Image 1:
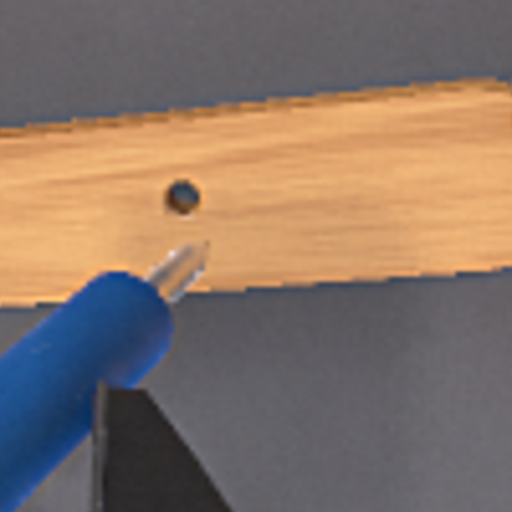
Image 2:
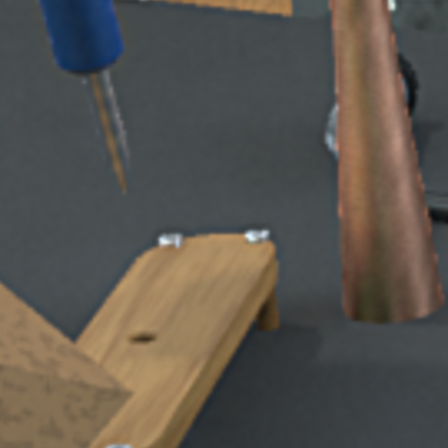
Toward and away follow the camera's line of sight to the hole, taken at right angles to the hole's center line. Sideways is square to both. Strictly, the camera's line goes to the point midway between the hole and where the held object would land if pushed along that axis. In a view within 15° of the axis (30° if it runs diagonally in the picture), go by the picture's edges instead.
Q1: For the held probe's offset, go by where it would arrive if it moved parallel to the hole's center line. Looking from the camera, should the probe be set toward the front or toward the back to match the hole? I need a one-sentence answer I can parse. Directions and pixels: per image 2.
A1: It should be set toward the front.

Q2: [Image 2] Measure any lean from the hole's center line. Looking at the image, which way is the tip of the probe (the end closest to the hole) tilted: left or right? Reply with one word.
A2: right

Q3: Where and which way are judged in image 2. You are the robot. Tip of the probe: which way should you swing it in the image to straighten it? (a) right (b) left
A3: b

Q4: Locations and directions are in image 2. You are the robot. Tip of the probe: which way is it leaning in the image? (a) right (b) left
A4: a

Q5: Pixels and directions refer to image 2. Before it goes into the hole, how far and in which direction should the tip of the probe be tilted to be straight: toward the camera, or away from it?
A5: 10° toward the camera

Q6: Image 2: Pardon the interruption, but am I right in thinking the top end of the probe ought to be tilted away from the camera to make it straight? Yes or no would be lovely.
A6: Yes

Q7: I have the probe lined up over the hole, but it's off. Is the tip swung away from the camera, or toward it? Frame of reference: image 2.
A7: Away from the camera.
